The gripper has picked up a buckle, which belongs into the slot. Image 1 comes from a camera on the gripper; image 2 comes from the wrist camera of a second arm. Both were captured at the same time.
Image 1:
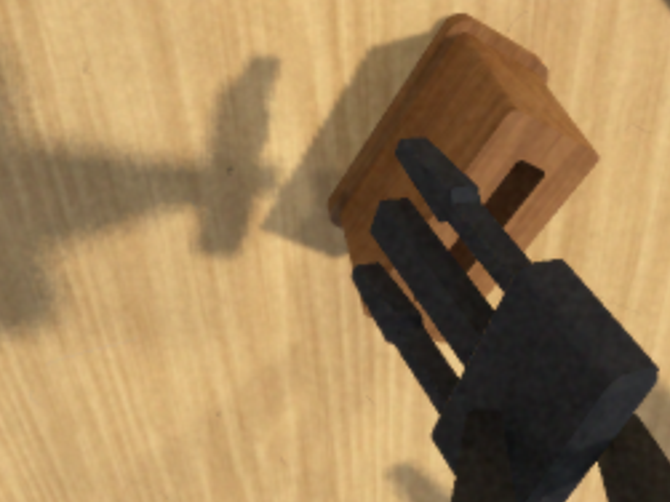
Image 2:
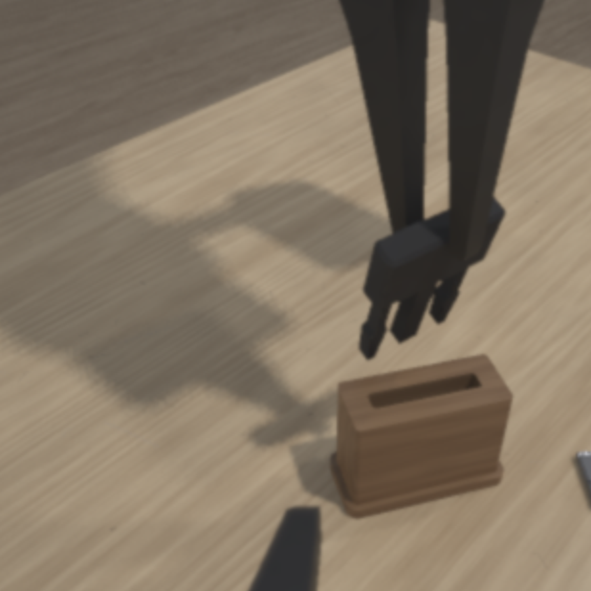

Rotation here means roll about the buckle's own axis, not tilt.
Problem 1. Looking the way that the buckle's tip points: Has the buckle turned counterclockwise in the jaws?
No

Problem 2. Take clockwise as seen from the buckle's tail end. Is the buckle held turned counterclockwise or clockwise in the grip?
Clockwise
